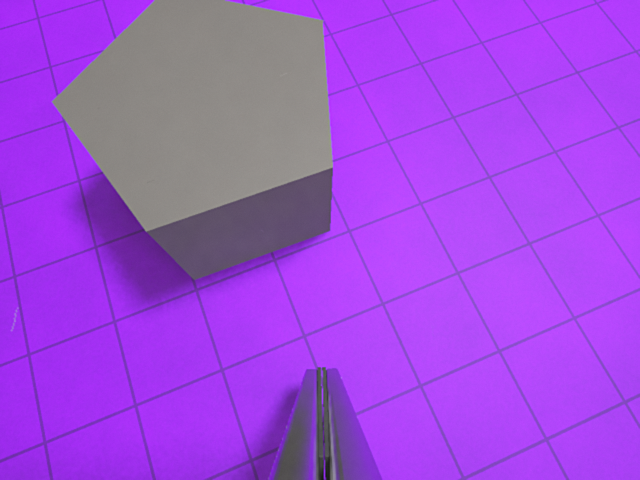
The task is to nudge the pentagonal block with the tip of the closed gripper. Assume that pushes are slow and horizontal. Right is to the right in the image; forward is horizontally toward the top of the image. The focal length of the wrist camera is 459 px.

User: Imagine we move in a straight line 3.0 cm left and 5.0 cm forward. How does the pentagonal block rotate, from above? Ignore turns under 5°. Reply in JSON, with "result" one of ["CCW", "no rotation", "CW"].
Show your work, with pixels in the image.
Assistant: The push goes from [322, 398] to [204, 192].
In the image, it goes mostly up.
The center of mass is at [221, 139]. Projected to the push's height, it's at [228, 158].
The push's line passes left of the center of mass.
Pushing up, left of the center of mass, turns it clockwise.
Answer: {"result": "CW"}

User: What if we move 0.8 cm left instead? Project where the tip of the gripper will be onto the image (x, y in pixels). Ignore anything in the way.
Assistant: [285, 398]
